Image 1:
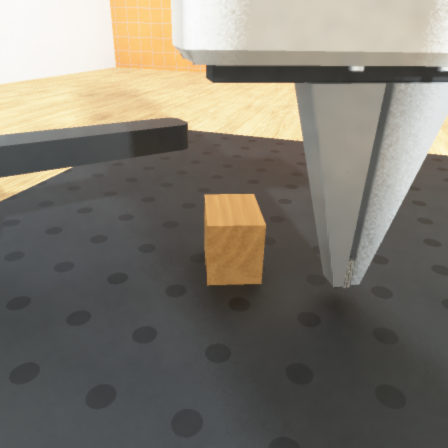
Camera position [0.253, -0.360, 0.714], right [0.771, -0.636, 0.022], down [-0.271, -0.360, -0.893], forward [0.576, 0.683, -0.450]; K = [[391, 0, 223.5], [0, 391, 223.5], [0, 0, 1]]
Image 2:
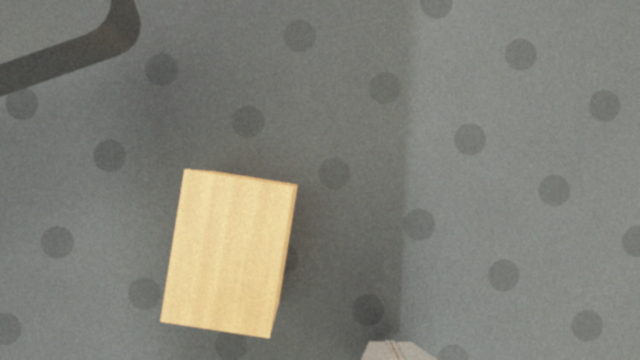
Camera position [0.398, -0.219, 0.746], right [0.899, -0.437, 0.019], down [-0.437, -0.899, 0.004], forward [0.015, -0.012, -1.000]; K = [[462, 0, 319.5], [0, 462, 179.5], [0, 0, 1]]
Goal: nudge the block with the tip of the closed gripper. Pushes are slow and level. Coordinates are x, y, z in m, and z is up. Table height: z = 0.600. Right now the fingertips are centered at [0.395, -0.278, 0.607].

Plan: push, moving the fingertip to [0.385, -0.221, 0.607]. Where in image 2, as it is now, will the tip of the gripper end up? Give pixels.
[277, 204]

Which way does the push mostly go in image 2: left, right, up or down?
up

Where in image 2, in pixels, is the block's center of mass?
[237, 244]

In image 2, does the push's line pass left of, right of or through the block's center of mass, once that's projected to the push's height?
Right of it

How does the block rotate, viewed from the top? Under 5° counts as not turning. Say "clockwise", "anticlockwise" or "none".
anticlockwise

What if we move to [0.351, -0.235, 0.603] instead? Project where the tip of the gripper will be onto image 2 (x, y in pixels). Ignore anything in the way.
[199, 292]
